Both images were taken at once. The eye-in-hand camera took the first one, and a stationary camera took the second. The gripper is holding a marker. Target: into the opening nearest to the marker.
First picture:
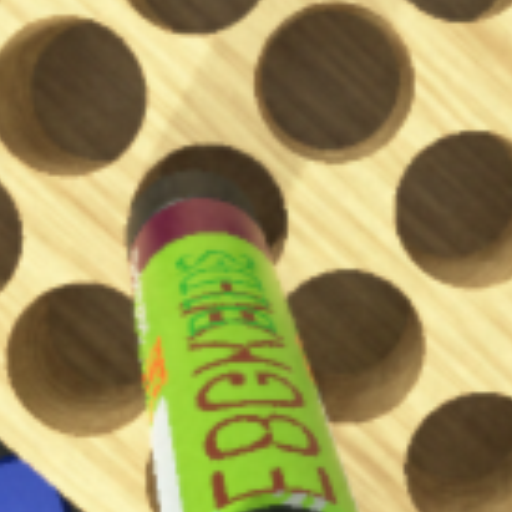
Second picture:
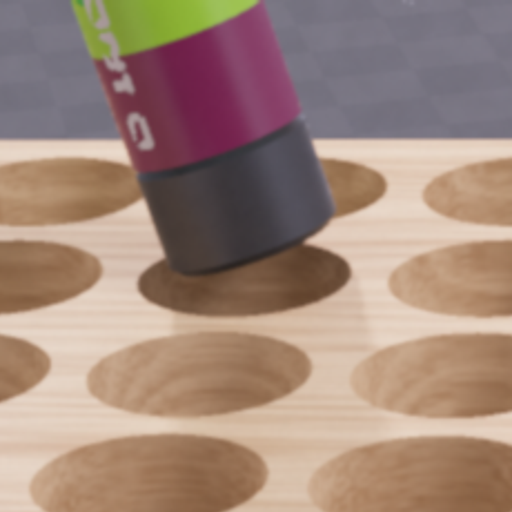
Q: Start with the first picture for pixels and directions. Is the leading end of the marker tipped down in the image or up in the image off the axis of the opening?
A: up
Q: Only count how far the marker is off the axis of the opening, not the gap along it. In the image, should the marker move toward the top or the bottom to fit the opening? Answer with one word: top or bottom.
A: top
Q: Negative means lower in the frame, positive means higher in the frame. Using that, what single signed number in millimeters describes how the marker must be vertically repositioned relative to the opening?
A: +0.8 mm
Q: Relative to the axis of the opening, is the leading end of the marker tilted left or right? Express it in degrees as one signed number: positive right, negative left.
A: -9
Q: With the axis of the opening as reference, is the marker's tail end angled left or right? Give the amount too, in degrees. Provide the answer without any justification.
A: right, 9 degrees
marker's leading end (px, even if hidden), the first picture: (191, 231)
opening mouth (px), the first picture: (208, 223)
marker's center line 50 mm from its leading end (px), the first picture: (230, 392)
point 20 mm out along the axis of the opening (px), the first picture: (199, 238)
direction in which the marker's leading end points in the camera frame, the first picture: [-0.16, -0.39, 0.91]
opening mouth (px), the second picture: (244, 277)
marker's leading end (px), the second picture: (255, 246)
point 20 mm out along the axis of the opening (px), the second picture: (230, 96)
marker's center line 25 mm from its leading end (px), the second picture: (175, 22)
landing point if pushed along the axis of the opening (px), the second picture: (257, 270)
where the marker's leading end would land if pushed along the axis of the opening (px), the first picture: (193, 229)
